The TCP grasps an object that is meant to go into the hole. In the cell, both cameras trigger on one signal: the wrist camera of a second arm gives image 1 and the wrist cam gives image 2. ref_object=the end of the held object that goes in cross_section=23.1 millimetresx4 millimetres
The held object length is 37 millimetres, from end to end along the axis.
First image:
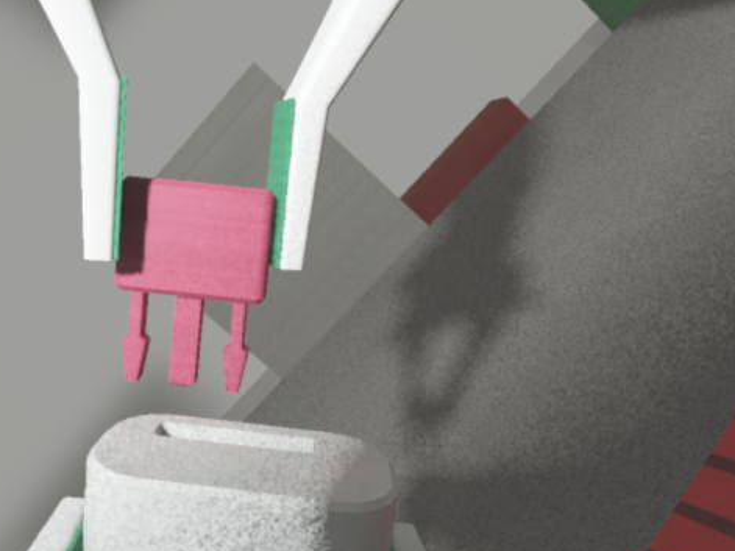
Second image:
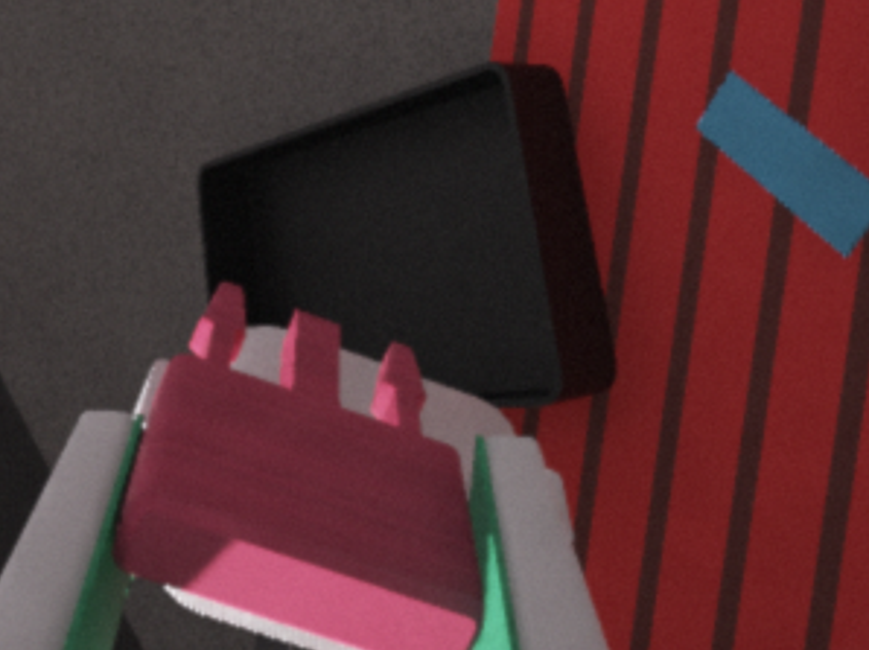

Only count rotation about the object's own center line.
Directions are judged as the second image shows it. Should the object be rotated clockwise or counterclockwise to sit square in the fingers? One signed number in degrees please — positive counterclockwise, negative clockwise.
18
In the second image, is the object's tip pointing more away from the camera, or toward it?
away
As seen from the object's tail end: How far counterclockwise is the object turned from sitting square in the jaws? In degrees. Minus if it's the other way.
-18
